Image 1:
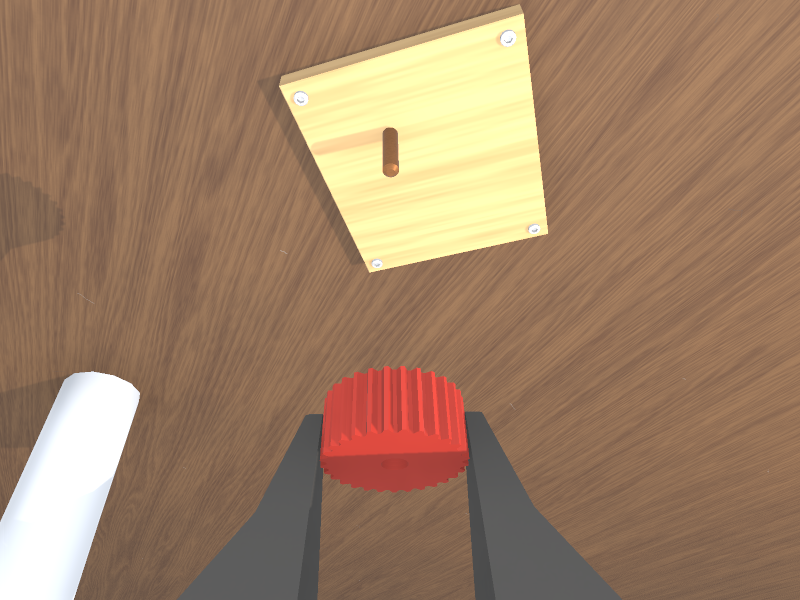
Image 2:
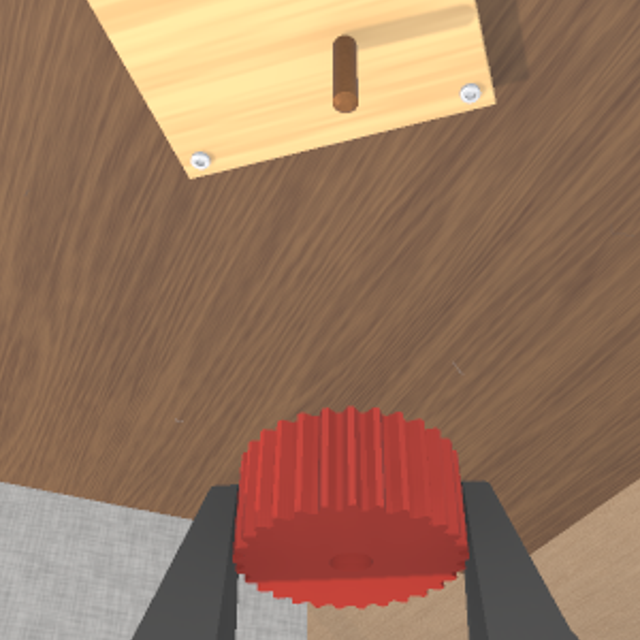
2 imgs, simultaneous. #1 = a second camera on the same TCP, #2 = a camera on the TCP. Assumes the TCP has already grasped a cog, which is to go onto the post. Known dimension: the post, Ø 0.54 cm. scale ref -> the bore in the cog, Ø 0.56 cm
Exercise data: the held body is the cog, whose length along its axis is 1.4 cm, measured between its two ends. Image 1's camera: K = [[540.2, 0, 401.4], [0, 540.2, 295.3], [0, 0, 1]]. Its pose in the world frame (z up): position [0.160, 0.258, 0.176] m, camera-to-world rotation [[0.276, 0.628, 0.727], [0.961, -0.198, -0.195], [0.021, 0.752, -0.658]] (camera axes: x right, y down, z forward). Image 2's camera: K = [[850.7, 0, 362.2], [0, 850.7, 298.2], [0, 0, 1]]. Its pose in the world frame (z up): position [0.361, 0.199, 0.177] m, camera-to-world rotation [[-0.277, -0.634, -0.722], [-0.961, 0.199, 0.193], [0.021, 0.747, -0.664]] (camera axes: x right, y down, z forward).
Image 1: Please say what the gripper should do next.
It's lined up and straight, so slide it straight on.
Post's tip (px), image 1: [390, 172]
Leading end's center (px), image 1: [393, 404]
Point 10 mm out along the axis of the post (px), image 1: [391, 192]
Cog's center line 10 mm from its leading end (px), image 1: [394, 447]
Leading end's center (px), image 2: [350, 468]
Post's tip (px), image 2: [345, 106]
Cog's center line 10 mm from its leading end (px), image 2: [350, 535]
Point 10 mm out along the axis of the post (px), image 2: [345, 136]
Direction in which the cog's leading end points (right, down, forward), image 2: [-0.02, -0.74, 0.67]
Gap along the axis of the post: 84.3 mm
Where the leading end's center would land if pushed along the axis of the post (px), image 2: [345, 106]
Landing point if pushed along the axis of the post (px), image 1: [390, 172]
